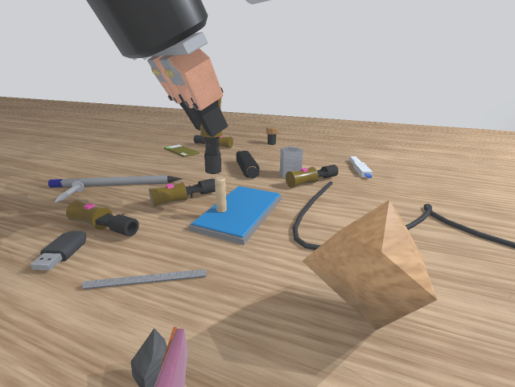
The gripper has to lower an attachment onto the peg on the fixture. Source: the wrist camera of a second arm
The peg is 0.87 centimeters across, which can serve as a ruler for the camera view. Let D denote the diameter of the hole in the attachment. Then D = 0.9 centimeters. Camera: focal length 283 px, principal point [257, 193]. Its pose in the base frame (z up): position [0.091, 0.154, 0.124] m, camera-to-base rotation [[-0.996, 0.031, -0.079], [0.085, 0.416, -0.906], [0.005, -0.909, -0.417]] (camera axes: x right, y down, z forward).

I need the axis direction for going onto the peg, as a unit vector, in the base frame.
[0.00, 0.00, -1.00]
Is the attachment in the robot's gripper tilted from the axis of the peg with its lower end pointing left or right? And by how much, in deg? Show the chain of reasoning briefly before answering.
Lower end at [213, 171]
20 mm back along its center line: [212, 148]
If it were straight, that would be at [211, 148]
The difference has a component of 0.4 px right
At about 1.21 px/mm, that's 0.4 / 1.21 = 0.3 mm
Its upper end leans asin(0.3 / 20) = 1° that way, so its lower end points left
So: 1 degree left
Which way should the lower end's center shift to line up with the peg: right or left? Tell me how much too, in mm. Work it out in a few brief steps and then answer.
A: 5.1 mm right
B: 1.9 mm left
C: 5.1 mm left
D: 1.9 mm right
Lower end at [213, 171], peg at [219, 178]
Gap along the axis ≈ 1.7 mm
Pushed straight on, it lands at [213, 172]
Its miss has a component of 6.1 px left
Scale that way ≈ 1.19 px/mm
Offset = 6.1 / 1.19 = 5.1 mm
So: A
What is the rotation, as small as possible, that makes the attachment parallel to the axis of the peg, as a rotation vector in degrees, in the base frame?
[2, 1, 0]
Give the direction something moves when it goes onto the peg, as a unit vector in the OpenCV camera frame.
[0.00, 0.91, 0.42]
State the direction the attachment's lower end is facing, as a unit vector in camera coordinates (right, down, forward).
[-0.03, 0.89, 0.45]
